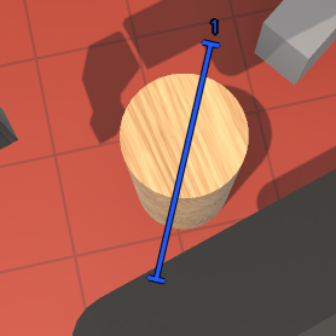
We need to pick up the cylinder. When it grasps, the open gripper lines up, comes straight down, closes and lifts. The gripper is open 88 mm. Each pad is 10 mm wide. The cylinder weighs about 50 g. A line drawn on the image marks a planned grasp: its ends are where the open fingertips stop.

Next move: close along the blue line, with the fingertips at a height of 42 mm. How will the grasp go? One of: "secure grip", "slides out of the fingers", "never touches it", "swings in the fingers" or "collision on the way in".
secure grip
